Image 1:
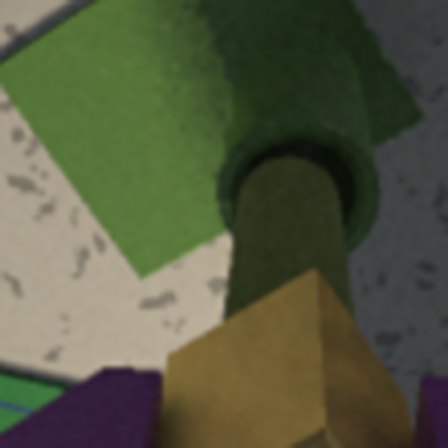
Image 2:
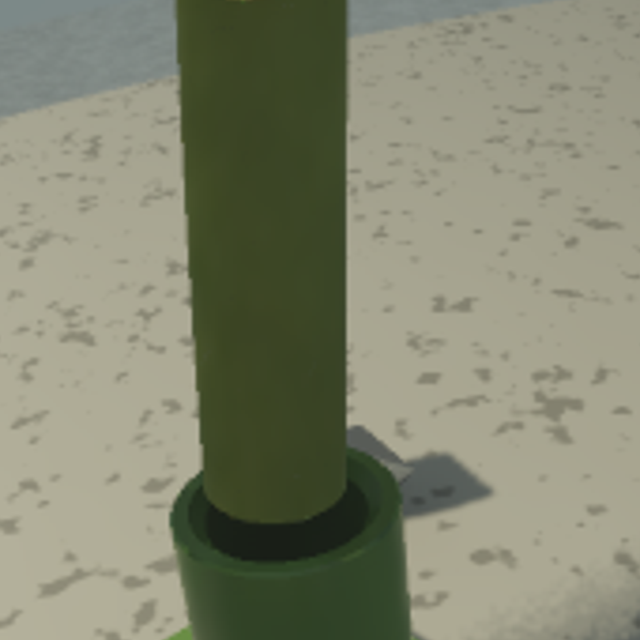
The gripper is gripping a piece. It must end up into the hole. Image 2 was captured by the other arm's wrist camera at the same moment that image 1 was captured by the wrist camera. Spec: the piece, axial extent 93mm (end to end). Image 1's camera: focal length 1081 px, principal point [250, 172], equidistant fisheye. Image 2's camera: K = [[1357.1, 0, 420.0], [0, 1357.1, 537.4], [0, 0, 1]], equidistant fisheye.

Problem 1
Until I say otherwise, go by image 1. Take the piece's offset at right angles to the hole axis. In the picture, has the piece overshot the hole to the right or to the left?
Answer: It has overshot to the left.
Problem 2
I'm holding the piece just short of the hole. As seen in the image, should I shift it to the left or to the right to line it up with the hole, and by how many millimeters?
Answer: To the right, 2 mm
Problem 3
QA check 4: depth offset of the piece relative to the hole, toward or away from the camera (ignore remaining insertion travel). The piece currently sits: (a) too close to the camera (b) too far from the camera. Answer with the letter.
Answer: b
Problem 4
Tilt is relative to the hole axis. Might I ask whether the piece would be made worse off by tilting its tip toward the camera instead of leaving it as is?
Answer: No
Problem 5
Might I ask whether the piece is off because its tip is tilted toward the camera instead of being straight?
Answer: No
